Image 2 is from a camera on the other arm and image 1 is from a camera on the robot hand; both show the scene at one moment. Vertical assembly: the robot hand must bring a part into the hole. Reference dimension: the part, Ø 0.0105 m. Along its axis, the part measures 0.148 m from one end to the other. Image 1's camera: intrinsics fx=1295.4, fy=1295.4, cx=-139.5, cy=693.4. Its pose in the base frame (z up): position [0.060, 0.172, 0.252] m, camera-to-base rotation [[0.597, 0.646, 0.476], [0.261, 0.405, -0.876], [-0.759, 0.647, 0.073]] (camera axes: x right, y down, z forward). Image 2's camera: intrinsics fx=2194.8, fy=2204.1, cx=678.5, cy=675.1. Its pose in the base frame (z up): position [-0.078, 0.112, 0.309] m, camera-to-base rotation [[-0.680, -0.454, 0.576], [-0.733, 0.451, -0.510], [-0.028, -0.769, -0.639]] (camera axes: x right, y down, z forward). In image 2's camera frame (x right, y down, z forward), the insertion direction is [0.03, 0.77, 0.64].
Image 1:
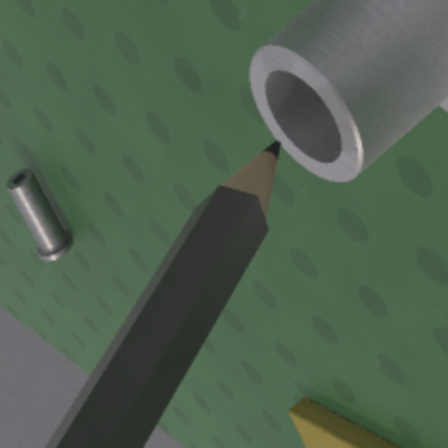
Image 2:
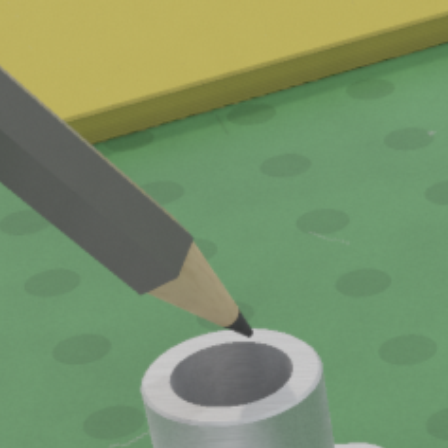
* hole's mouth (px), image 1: (302, 117)
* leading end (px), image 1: (277, 143)
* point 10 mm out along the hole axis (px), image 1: (246, 166)
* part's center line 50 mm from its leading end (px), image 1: (141, 368)
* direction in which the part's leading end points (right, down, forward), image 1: [0.48, -0.75, 0.45]
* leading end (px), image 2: (250, 333)
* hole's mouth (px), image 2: (231, 373)
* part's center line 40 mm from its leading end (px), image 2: (31, 150)
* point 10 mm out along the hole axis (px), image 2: (218, 301)
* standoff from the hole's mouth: 2.5 mm
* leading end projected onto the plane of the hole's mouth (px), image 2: (253, 351)
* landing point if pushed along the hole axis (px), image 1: (291, 131)
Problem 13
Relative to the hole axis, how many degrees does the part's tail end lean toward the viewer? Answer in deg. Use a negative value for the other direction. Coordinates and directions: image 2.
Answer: 19.4
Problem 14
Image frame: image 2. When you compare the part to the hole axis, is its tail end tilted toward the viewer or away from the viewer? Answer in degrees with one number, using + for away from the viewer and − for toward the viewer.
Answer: -19.4
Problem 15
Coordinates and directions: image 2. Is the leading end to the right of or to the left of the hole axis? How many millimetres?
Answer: right, 3.1 mm
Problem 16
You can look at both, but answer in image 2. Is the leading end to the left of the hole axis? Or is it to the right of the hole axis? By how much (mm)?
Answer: right, 3.1 mm
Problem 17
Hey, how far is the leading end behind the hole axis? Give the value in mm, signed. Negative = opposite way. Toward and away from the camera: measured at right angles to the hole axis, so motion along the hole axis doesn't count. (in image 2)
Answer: 4.5
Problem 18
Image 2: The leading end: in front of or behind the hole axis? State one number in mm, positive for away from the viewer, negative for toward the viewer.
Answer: 4.5
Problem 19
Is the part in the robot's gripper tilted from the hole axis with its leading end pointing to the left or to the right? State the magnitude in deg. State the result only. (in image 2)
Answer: right, 29.5°
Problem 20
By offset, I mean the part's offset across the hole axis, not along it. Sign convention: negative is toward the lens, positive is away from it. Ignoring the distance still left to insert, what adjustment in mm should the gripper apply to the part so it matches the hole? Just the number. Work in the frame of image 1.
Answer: -5.4
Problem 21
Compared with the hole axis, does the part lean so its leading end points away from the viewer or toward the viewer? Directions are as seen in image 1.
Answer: away
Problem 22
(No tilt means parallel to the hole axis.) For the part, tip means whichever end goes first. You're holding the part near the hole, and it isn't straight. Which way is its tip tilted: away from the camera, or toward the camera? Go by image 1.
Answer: away
